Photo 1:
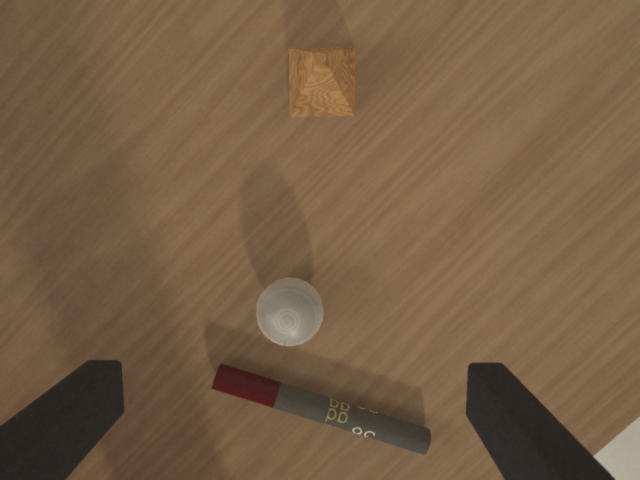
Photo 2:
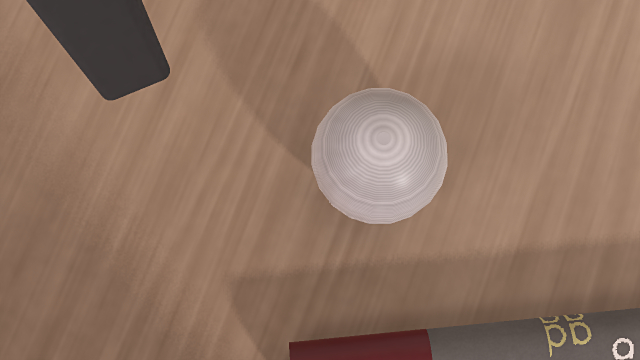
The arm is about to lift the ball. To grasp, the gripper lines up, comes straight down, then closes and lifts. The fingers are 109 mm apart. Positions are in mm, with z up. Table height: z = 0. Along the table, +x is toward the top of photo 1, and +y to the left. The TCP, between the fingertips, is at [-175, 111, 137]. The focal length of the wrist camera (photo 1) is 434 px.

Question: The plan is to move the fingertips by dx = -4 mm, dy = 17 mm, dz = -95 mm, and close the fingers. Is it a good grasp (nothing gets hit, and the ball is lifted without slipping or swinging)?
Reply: No

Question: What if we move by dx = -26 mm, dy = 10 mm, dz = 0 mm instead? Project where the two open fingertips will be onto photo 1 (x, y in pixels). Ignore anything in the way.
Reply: [98, 462] and [432, 466]

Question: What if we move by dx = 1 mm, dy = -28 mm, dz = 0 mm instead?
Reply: [209, 385] and [555, 387]

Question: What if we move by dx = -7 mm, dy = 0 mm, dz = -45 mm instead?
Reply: [173, 353] and [431, 355]

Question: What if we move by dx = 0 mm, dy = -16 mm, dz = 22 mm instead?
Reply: [144, 425] and [551, 429]

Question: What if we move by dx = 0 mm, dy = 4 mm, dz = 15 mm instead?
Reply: [85, 413] and [470, 416]

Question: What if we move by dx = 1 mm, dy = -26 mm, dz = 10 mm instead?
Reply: [193, 401] and [566, 404]
